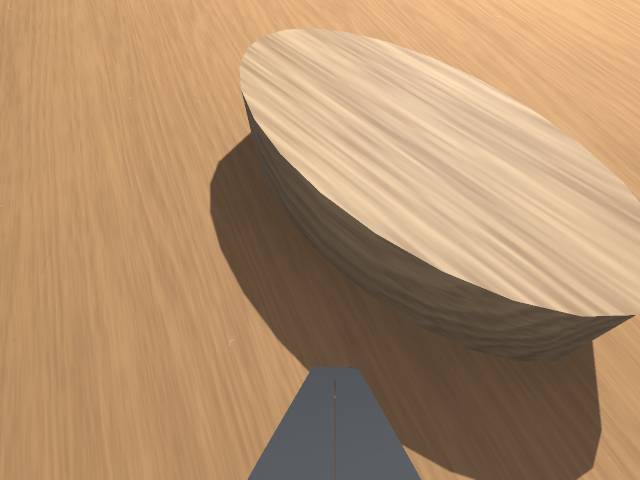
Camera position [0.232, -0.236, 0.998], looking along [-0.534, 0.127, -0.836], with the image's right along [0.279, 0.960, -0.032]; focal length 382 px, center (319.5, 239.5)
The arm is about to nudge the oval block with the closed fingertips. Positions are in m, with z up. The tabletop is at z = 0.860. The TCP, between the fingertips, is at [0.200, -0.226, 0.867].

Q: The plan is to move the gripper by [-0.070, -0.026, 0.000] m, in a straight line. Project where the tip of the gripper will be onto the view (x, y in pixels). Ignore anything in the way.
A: [226, 227]

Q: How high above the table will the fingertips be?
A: 0.007 m

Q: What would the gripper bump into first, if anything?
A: Nothing

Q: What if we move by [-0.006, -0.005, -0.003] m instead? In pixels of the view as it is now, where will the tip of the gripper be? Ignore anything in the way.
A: [316, 362]

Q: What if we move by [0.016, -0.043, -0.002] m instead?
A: [214, 469]
